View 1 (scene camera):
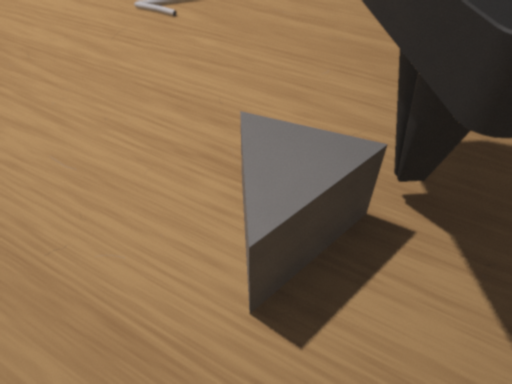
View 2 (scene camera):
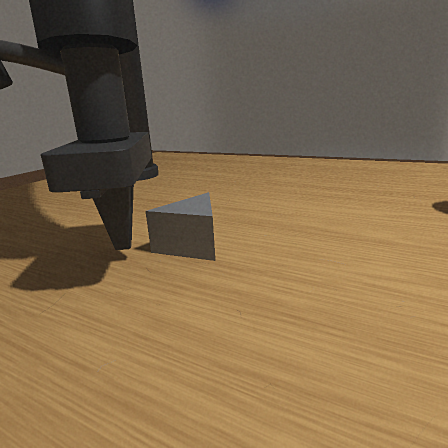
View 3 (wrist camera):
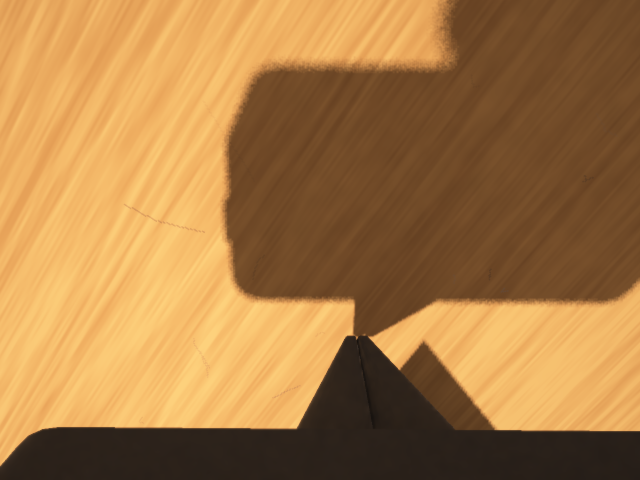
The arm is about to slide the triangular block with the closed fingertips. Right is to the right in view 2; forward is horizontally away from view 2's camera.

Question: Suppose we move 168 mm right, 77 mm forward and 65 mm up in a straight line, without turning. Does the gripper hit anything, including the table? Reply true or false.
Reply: true
